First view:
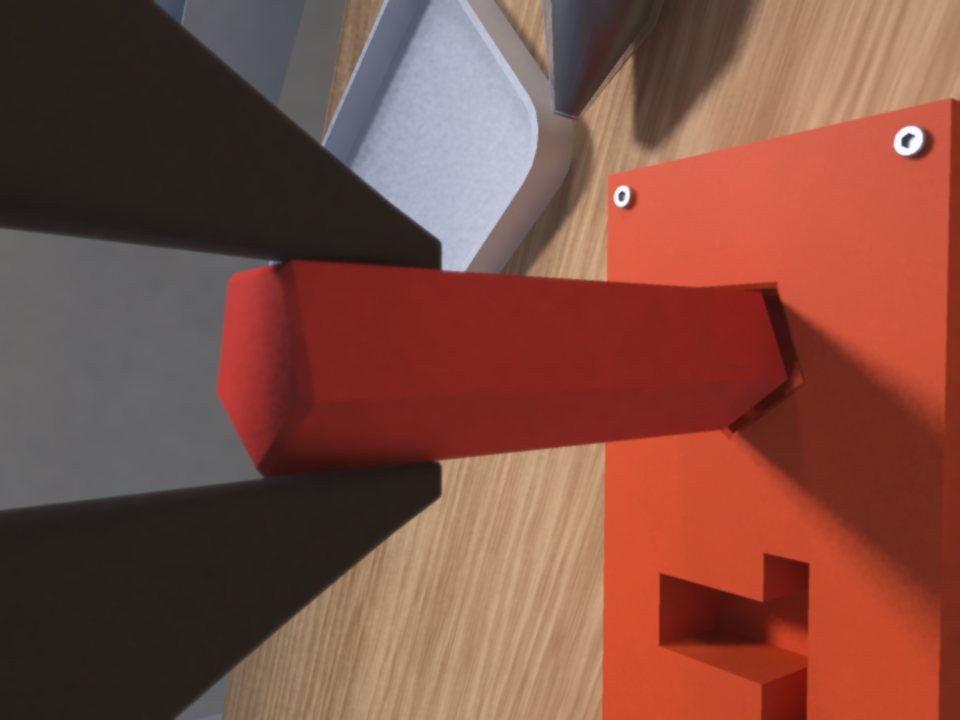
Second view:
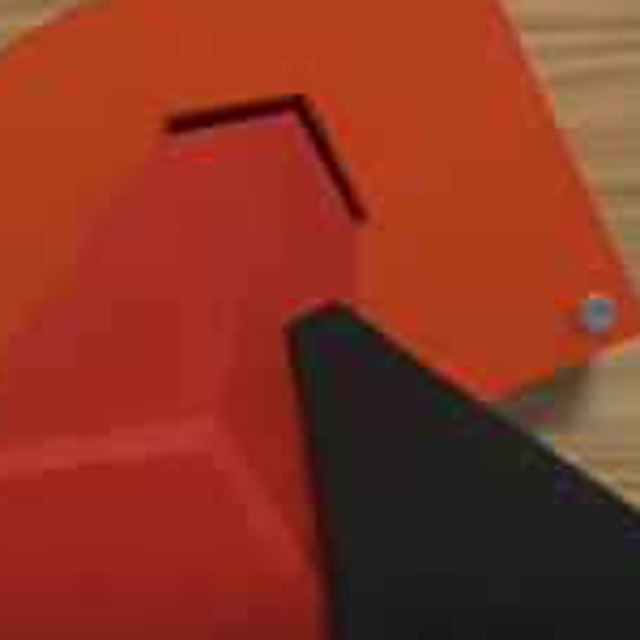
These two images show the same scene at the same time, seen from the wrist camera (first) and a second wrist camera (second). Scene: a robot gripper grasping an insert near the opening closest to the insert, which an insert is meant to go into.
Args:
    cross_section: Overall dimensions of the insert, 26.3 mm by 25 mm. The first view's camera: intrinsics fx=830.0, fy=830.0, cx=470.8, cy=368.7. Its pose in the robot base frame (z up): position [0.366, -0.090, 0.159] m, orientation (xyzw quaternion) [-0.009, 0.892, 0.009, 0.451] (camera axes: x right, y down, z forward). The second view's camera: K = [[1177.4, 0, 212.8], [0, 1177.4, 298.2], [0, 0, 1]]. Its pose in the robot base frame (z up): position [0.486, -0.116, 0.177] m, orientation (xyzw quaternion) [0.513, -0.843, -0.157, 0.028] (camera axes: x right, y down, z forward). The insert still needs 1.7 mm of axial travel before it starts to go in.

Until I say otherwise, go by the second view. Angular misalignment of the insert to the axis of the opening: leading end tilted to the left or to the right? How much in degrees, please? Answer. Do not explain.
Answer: 0 degrees

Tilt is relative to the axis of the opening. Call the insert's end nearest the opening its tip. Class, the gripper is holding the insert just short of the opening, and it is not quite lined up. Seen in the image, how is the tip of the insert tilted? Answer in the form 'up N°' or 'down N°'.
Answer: up 2°
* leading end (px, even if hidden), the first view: (726, 355)
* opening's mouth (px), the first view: (731, 354)
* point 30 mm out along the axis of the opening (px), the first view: (618, 354)
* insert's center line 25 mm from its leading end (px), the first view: (636, 356)
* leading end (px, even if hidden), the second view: (248, 207)
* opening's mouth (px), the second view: (249, 203)
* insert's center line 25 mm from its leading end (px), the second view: (229, 264)
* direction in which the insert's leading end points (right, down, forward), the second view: [0.11, -0.32, 0.94]
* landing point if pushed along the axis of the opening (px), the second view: (249, 204)
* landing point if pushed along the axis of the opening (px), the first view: (731, 355)
